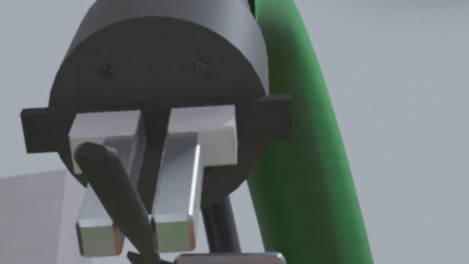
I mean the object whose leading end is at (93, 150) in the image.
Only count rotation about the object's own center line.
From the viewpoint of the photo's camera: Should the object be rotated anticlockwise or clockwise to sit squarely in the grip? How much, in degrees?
anticlockwise, 19 degrees
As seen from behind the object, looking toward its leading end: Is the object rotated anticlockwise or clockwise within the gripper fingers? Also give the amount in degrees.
anticlockwise, 19 degrees
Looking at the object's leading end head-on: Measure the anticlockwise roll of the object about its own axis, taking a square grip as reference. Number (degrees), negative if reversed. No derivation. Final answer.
-19
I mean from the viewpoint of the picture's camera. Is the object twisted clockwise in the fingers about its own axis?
yes
